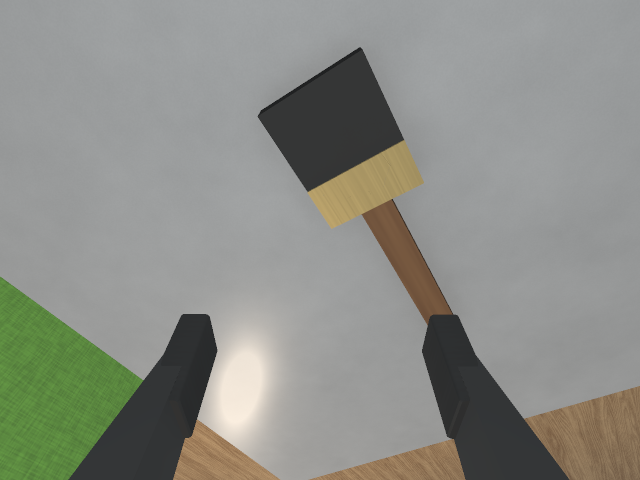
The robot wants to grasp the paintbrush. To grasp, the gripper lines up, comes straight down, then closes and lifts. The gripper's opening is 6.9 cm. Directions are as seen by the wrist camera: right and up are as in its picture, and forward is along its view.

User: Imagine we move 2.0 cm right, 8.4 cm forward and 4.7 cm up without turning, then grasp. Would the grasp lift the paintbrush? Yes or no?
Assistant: Yes

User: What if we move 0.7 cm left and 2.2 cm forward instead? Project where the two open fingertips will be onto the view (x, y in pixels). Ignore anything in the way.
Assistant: (213, 318) and (391, 319)
